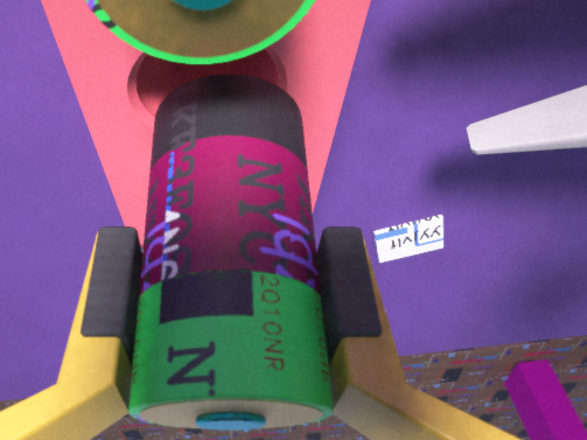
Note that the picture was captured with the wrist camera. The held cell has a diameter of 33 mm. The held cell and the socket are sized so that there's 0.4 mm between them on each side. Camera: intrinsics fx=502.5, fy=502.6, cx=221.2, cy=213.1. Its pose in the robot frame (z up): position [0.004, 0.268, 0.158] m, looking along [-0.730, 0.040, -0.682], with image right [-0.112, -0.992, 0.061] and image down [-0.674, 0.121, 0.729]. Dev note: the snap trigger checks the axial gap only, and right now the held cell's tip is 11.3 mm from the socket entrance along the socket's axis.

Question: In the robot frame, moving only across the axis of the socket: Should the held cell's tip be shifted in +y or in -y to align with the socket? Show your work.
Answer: Move right ≈ -4.0 mm, along [-0.05, -1.00, 0.01]
Move away from the camera ≈ 0.4 mm, along [-0.98, 0.05, -0.21]
y: -4.0 × -1.0 + 0.4 × 0.05 = 4.0 mm
Answer: +y
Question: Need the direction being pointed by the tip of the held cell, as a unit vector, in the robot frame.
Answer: [0.21, -0.08, -0.97]
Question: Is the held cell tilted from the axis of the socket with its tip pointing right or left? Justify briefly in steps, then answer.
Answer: Tip at (228, 127)
50 mm back along its center line: (230, 349)
If it were straight, that would be at (249, 348)
The difference has a component of 19.1 px left
At about 5.74 px/mm, that's 19.1 / 5.74 = 3.3 mm
Its rear end leans asin(3.3 / 50) = 4° that way, so its tip points right
Answer: Right
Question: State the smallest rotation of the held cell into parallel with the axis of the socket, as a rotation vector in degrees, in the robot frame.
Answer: [4, 0, 1]
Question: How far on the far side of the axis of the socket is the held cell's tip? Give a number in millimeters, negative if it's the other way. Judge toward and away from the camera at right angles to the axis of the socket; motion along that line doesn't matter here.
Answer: -0.4
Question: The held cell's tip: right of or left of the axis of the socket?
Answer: Right
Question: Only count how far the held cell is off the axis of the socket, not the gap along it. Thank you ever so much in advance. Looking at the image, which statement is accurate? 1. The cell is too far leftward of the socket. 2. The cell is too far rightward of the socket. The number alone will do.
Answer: 2
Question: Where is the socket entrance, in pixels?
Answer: (207, 93)
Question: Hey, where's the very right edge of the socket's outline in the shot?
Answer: (278, 87)
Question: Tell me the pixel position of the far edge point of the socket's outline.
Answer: (212, 138)
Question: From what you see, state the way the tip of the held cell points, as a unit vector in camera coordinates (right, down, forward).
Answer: [0.00, -0.86, 0.51]
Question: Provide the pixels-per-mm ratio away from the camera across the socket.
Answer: 3.0
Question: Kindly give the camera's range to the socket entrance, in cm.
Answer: 12.2 cm
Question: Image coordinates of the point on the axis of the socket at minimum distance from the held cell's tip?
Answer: (210, 130)
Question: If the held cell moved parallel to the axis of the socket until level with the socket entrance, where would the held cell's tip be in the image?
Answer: (224, 90)
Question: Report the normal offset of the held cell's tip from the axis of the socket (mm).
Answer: 4.0 mm
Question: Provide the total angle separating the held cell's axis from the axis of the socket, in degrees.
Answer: 4 deg
